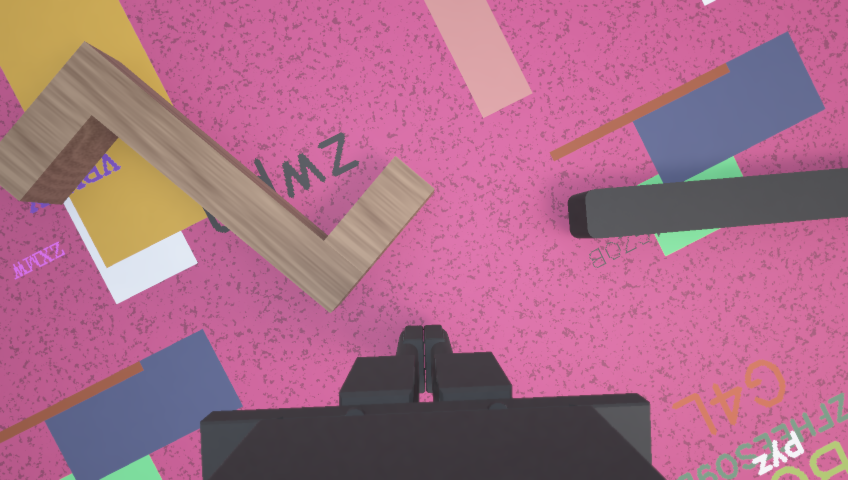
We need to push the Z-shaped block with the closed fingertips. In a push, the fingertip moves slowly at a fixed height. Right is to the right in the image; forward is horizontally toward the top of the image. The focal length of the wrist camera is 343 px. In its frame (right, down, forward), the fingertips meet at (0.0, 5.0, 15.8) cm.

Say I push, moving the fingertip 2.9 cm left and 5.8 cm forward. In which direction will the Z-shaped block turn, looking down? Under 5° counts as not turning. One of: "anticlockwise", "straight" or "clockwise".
anticlockwise
